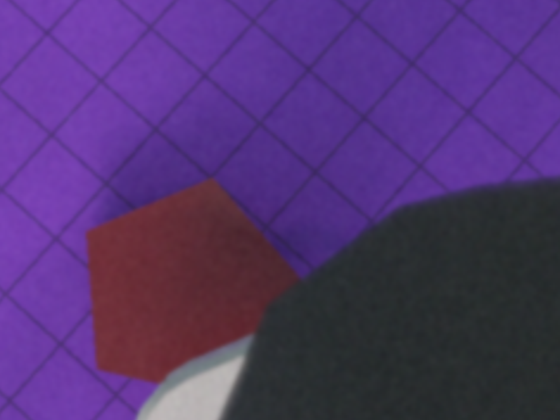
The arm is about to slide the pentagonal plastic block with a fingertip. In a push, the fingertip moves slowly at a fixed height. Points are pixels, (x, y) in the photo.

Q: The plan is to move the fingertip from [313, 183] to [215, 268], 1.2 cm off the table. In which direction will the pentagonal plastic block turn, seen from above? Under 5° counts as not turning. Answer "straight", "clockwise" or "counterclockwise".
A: straight
